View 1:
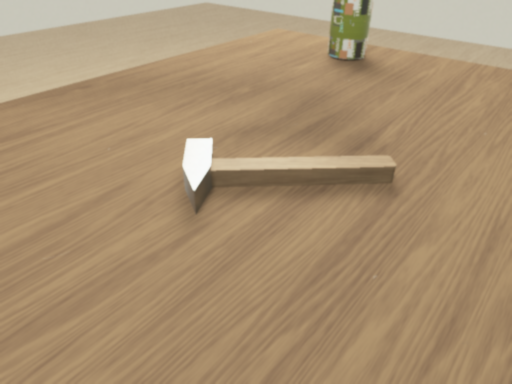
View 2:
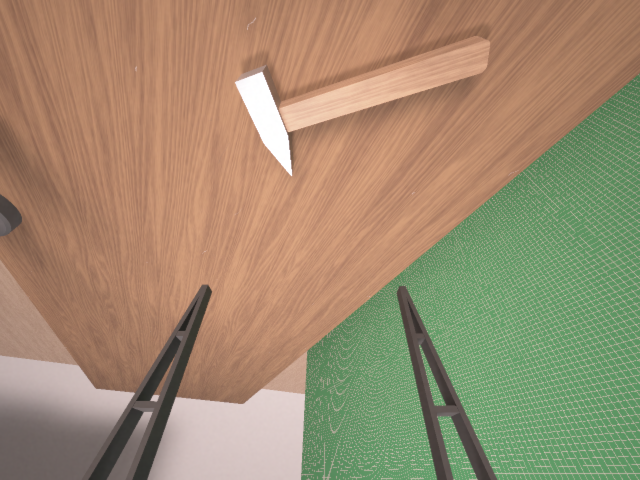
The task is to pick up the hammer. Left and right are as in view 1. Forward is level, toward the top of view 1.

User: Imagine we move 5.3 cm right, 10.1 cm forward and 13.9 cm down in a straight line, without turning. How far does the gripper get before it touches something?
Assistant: All the way
